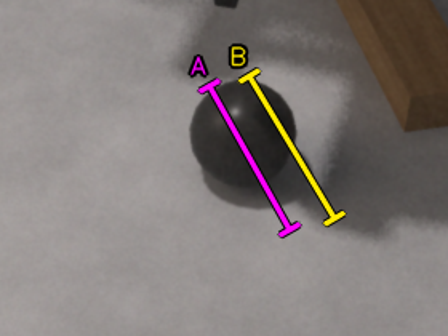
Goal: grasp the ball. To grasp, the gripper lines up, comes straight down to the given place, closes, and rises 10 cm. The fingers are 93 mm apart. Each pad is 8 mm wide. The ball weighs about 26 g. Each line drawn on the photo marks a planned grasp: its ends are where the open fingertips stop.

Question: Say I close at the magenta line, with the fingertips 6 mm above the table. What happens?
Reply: It's held firmly, and lifts cleanly.
